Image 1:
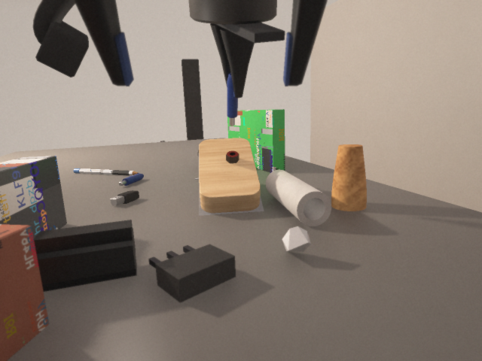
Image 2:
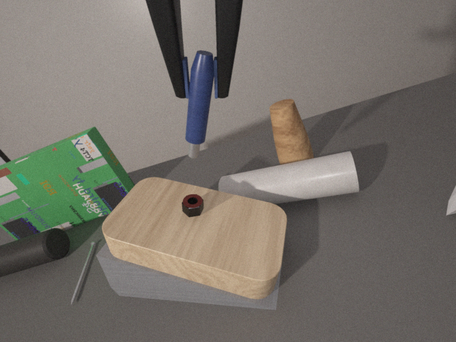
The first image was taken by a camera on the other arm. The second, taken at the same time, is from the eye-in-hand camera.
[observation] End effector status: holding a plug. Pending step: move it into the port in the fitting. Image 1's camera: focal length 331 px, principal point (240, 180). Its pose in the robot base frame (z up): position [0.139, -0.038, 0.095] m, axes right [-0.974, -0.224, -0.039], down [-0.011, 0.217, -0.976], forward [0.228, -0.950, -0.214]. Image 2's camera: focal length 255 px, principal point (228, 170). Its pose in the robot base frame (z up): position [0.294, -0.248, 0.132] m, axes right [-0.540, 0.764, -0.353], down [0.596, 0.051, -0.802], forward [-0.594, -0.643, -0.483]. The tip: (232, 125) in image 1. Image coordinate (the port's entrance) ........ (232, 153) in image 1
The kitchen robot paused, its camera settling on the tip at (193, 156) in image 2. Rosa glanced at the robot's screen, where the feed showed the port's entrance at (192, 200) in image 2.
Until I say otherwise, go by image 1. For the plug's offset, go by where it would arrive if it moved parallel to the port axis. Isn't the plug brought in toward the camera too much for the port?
Yes
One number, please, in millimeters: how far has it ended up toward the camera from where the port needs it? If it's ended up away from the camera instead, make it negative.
+1.8 mm
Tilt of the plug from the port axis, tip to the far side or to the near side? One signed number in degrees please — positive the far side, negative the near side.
7
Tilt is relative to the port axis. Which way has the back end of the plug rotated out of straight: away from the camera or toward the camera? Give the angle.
Toward the camera, 7°
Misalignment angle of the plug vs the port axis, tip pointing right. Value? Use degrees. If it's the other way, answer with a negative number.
-2
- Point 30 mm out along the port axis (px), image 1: (232, 127)
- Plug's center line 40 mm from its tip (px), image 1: (232, 86)
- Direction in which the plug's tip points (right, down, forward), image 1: [-0.03, 0.72, 0.69]
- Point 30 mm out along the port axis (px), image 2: (190, 161)
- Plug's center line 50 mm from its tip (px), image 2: (204, 57)
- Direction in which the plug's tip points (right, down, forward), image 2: [-0.17, 0.77, 0.62]
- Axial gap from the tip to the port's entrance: 33.6 mm
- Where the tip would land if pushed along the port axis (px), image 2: (195, 201)
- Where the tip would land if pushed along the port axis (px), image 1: (232, 154)
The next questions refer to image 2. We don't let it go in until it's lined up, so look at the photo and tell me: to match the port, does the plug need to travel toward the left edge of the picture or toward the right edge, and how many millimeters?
Toward the left edge, 1.5 mm
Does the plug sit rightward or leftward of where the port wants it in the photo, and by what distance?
Rightward, 1.5 mm
